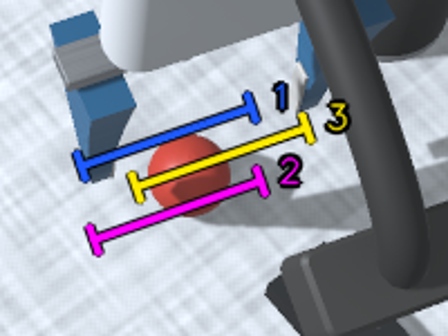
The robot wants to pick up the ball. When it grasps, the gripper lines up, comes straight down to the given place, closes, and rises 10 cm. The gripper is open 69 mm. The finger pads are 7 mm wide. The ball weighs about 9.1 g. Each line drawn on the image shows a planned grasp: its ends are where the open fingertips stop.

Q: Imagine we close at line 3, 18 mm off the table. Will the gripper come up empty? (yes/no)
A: no
